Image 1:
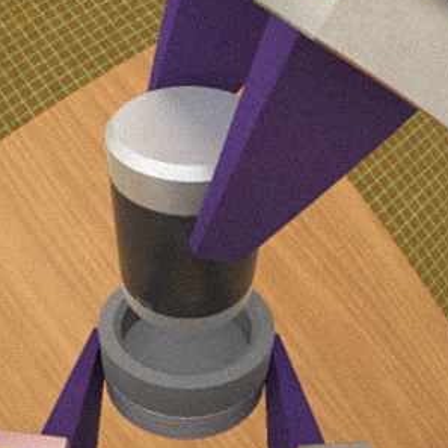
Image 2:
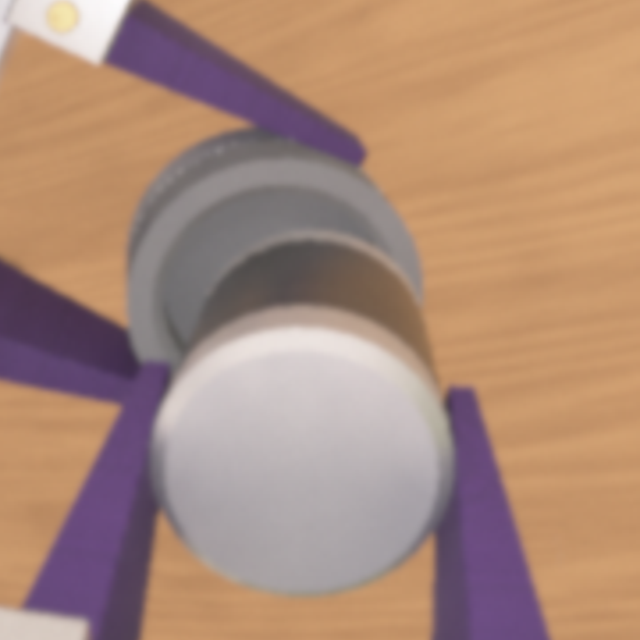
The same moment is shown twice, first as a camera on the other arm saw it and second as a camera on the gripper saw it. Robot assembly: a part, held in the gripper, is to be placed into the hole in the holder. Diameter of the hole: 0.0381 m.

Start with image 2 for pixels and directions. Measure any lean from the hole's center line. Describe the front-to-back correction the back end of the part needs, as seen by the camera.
Leaning away from the camera

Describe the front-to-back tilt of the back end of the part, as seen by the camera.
Leaning toward the camera

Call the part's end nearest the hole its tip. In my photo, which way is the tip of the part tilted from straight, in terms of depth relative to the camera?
Away from the camera

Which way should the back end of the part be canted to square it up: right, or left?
It should be canted right.

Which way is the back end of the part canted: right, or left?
It's canted left.

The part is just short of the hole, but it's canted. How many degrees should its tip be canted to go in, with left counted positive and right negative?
+8°

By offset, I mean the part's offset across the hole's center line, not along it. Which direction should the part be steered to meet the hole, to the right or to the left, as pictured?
It should be steered to the left.

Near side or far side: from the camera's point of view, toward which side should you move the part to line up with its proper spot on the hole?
Near side

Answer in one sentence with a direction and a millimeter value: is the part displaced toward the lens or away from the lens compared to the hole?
It is displaced 3.1 mm away from the lens.

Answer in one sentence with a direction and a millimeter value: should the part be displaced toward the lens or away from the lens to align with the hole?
It should be displaced 3.1 mm toward the lens.
